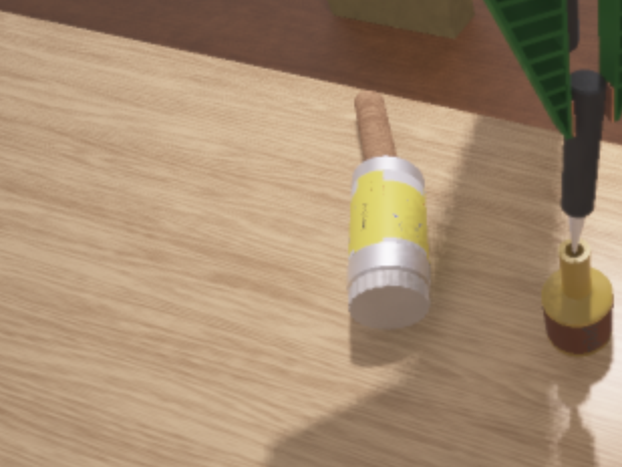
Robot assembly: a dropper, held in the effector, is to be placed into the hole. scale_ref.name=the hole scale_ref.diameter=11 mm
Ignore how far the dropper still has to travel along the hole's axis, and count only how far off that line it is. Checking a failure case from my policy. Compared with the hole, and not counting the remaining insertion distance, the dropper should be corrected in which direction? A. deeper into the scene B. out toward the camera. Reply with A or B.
A
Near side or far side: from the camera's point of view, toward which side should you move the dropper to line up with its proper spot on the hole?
Far side
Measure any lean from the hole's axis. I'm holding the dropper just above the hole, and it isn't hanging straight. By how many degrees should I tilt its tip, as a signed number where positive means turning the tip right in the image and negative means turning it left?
5°
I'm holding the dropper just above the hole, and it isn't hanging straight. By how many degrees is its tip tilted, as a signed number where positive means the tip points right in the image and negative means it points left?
-5°
